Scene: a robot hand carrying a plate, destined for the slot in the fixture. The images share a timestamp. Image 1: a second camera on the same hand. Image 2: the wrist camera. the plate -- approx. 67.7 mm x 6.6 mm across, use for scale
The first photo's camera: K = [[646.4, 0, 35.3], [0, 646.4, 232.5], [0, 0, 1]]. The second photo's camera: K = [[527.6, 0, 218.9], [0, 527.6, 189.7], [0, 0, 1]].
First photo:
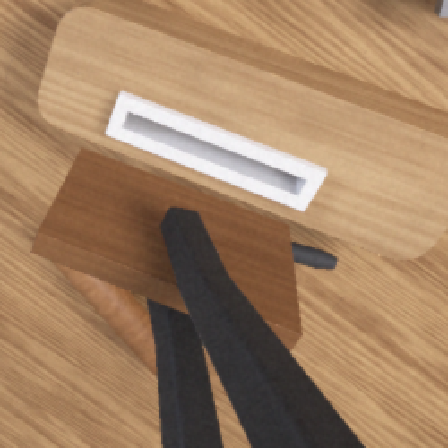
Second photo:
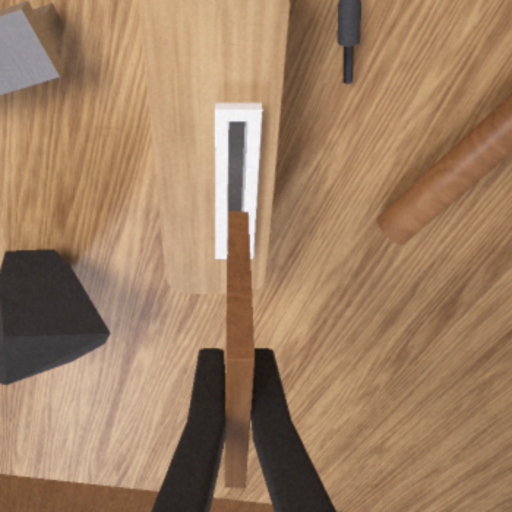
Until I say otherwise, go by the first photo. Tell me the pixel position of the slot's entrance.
[211, 153]
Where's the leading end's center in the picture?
[180, 194]
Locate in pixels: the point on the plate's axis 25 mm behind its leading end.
[172, 234]
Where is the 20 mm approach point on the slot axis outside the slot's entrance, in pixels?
[206, 177]
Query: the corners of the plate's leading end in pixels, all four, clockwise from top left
[81, 146], [289, 224], [278, 241], [75, 164]
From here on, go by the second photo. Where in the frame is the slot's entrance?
[236, 193]
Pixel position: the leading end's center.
[236, 284]
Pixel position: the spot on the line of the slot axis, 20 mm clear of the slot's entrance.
[237, 228]
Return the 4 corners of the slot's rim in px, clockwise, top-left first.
[228, 121], [248, 121], [242, 252], [226, 252]
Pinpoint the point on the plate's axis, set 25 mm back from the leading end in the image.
[236, 344]
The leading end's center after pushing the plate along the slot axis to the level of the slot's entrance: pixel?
[233, 207]
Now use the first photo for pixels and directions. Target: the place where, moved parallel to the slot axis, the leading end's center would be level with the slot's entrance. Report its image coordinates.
[193, 143]
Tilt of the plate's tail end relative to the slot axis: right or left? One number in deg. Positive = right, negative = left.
2
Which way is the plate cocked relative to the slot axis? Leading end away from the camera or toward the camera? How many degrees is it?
1° away
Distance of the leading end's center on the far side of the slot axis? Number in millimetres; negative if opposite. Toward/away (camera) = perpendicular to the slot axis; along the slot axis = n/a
-2.4
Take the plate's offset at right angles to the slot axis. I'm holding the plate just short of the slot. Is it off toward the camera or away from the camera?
It's off toward the camera.
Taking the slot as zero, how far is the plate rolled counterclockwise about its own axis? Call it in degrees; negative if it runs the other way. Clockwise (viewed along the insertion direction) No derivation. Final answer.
0
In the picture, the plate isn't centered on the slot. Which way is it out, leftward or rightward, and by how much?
Leftward, 7.1 mm
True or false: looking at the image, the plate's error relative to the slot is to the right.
False
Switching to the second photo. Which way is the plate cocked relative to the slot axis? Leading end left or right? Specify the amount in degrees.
1° right
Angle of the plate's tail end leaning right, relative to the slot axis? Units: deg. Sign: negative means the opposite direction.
-1
